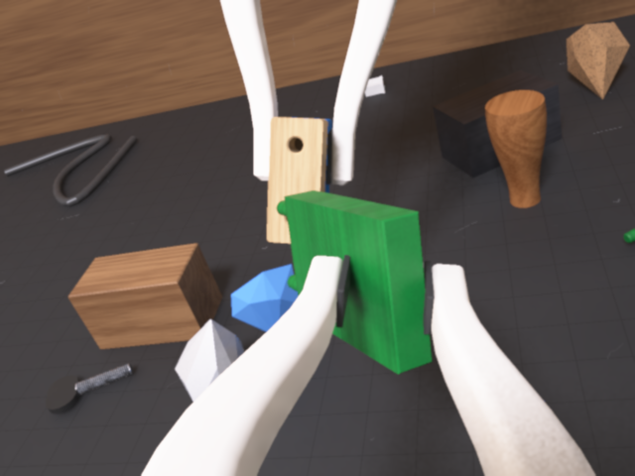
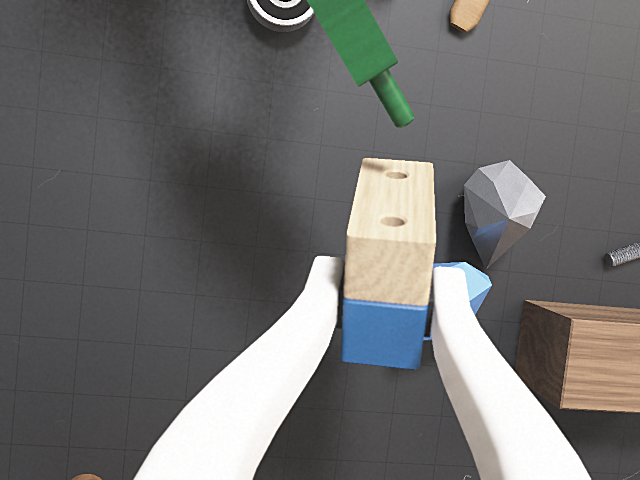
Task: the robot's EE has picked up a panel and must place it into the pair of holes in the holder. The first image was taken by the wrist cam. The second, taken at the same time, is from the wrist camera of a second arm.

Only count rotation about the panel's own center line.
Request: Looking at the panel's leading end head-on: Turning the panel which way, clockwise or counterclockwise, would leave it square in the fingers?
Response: Counterclockwise
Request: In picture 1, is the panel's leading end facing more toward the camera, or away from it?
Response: Away
